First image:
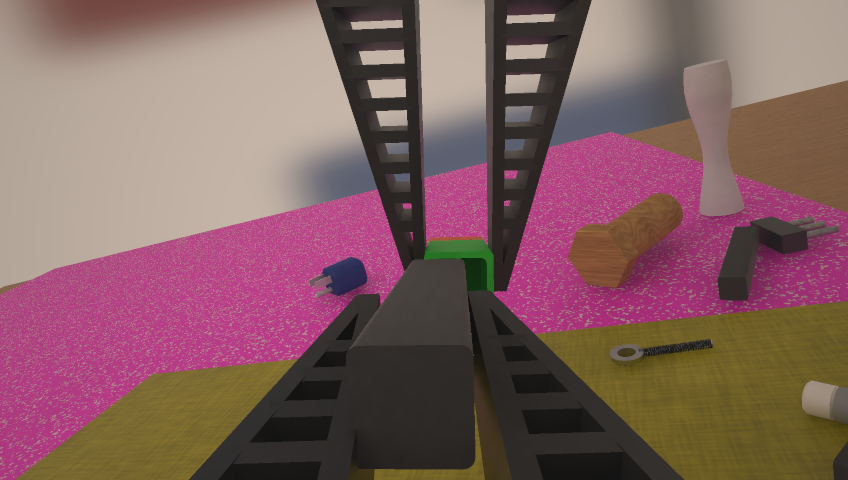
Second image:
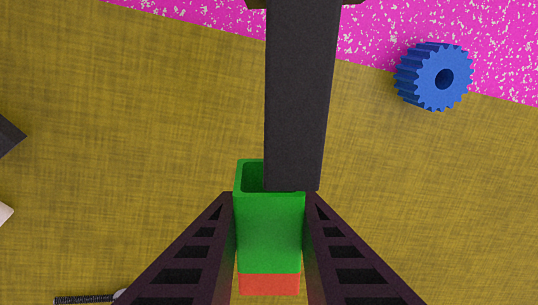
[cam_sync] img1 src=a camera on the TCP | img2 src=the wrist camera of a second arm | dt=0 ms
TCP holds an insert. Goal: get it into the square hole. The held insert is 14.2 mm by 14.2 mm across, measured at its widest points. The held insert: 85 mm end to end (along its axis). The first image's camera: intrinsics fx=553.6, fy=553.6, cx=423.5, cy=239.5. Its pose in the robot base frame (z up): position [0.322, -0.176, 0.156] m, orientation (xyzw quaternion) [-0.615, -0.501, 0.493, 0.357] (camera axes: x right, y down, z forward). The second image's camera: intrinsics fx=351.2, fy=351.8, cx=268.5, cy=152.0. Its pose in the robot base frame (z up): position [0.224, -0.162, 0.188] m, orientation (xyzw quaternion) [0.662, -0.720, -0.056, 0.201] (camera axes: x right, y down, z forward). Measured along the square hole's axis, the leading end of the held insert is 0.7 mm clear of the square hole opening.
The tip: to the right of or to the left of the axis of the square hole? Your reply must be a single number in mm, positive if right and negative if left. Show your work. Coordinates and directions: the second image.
Tip at [289, 174], square hole at [268, 176]
Gap along the axis ≈ 0.7 mm
Pushed straight in, it lands at [289, 176]
Its miss has a component of 20.9 px right
Scale that way ≈ 3.74 px/mm
Offset = 20.9 / 3.74 = 5.6 mm
So: 5.6
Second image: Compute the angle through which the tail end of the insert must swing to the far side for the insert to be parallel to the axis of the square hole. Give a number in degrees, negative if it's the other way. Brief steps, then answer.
If it were straight, the insert would be seen about 56° from end-on
It's seen about 54° from end-on
Its tail end leans 56 - 54 = 2° to the near side, so its tip points to the far side
So: 2
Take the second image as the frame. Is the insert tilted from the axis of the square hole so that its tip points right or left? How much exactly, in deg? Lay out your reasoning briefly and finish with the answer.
Tip at [289, 174]
30 mm back along its center line: [297, 63]
If it were straight, that would be at [293, 62]
The difference has a component of 3.3 px right
At about 4.52 px/mm, that's 3.3 / 4.52 = 0.7 mm
Its tail end leans asin(0.7 / 30) = 1° that way, so its tip points left
So: left, 1 degree
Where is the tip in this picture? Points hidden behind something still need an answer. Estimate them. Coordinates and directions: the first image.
[438, 285]
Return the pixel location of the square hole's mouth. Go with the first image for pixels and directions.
[459, 285]
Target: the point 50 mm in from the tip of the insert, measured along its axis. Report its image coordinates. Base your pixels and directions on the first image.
[427, 332]
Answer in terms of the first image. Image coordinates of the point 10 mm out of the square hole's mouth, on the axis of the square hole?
[460, 293]
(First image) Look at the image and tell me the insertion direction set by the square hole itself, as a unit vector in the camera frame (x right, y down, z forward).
[0.04, -0.11, 0.99]
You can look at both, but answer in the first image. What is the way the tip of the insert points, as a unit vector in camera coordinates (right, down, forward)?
[0.06, -0.08, 1.00]
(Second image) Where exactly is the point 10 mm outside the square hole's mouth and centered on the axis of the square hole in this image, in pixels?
[268, 143]
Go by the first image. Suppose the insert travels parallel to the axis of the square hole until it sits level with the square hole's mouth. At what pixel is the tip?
[438, 285]
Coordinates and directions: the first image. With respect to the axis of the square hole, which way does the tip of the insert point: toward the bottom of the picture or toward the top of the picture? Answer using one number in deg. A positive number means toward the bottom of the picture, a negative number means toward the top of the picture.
2
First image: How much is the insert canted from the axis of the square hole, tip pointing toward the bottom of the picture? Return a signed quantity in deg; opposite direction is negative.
2
